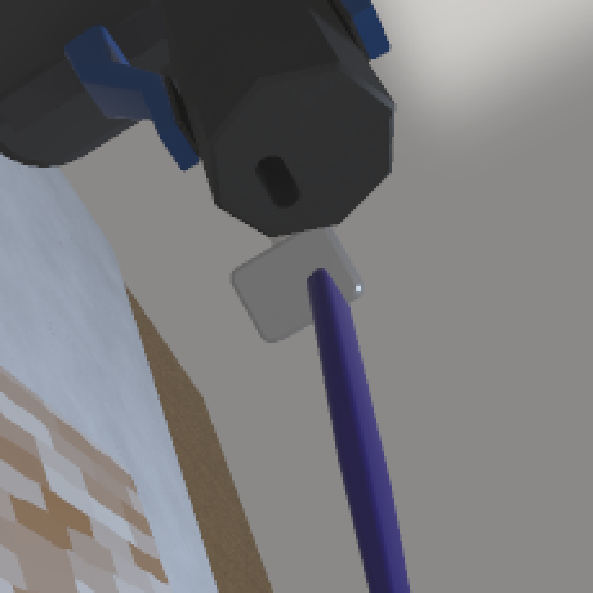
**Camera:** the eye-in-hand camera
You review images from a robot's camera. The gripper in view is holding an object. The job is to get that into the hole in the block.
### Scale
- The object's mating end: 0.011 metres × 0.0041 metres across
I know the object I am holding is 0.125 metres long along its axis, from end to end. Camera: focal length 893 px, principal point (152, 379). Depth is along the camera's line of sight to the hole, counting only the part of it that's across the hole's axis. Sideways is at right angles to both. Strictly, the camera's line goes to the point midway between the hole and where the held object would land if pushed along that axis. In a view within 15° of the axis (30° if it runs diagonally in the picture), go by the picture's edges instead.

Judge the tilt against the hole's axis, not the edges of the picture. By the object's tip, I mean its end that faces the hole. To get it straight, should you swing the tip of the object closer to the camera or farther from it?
closer

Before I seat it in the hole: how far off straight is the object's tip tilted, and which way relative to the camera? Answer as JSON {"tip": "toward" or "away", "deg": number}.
{"tip": "away", "deg": 5.4}

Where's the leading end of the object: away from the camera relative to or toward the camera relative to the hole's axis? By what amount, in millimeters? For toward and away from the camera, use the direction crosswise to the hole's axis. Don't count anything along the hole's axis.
5 mm away

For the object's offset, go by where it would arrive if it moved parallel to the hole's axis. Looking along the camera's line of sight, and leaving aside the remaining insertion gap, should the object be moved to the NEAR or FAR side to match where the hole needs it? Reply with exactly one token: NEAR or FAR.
NEAR

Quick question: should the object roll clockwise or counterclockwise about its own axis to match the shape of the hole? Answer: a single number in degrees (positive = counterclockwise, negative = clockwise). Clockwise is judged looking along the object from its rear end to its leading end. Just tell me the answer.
-3.5

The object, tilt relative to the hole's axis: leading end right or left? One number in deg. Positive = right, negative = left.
6.5

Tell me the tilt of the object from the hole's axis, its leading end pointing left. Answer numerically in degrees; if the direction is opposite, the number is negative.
-6.5
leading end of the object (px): (325, 282)
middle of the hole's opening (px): (278, 182)
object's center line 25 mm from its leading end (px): (345, 380)

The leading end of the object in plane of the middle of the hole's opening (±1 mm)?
no
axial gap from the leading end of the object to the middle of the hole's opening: 25 mm
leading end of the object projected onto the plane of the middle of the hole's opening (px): (290, 199)
